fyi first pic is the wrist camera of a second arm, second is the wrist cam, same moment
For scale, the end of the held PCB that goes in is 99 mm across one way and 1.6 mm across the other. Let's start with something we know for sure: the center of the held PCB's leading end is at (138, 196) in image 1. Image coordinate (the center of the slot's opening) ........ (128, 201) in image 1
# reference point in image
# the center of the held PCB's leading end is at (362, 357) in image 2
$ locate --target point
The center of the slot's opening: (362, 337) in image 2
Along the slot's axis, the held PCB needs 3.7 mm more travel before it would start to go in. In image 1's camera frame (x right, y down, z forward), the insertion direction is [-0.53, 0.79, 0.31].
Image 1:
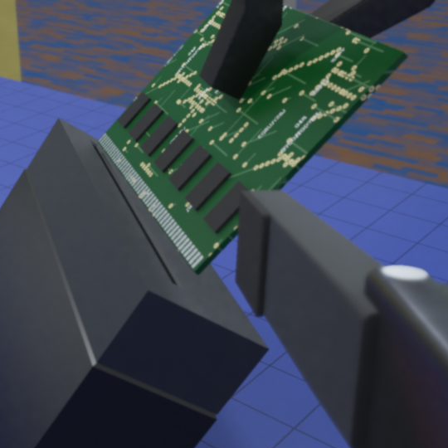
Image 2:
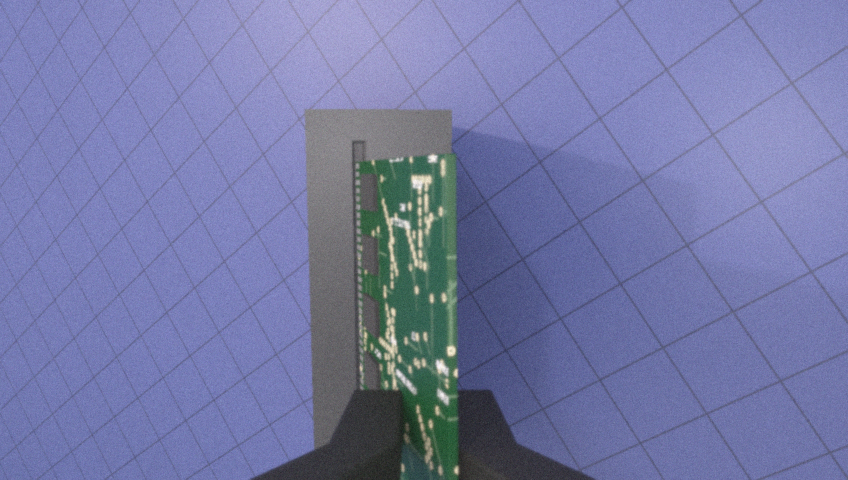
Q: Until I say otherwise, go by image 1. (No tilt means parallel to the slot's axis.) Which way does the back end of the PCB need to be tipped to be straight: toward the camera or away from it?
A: The back end needs to be tipped toward the camera.
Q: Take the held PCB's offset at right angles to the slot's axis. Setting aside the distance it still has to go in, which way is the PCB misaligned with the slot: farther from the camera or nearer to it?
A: Nearer
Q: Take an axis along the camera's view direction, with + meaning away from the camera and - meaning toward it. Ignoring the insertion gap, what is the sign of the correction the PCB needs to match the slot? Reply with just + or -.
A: +
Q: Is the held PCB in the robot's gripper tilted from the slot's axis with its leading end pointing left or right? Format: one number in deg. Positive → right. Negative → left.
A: -8
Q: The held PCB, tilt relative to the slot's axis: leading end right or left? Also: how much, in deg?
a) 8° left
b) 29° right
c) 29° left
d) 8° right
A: a
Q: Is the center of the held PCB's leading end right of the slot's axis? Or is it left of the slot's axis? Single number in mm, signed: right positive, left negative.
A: 1.7
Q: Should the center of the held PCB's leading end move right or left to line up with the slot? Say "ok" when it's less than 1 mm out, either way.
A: left
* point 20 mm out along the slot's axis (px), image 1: (166, 144)
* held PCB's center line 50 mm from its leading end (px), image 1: (260, 63)
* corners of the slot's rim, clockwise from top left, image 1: (92, 143), (98, 146), (178, 282), (171, 278)
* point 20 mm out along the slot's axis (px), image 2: (365, 362)
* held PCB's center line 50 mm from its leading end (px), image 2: (421, 428)
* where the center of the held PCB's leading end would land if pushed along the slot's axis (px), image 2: (362, 352)
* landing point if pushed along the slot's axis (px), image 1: (131, 206)
